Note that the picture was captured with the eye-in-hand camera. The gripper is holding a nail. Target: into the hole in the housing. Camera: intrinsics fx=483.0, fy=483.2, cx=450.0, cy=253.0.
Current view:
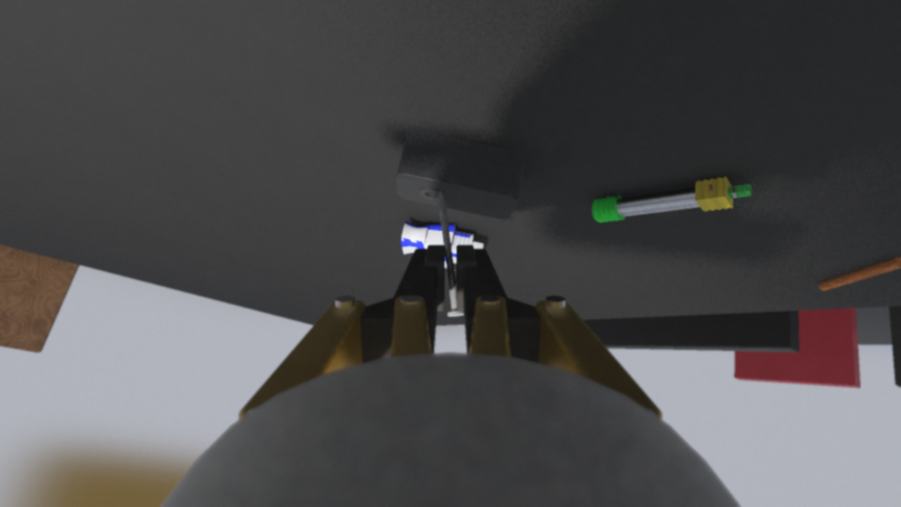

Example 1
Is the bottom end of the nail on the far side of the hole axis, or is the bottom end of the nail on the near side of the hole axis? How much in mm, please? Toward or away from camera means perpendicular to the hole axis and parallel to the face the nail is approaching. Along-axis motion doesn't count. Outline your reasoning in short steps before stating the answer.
Tip at (440,191), hole at (431,195)
Gap along the axis ≈ 2.0 mm
Pushed straight in, it lands at (441,186)
Its miss has a component of 10.9 px to the near side
Scale that way ≈ 1.09 px/mm
Offset = 10.9 / 1.09 = 10.0 mm
=> Near side, 10.0 mm

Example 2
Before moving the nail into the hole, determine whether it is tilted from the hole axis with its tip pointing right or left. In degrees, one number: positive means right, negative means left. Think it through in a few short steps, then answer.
Tip at (440,191)
30 mm back along its center line: (450,271)
If it were straight, that would be at (423,269)
The difference has a component of 27.4 px right
At about 2.87 px/mm, that's 27.4 / 2.87 = 9.5 mm
Its tail end leans asin(9.5 / 30) = 18° that way, so its tip points left
=> -18
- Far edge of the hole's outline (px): (430,197)
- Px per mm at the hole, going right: 2.6
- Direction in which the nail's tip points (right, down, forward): [-0.13, -0.96, 0.24]
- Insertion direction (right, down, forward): [0.19, -0.94, 0.29]
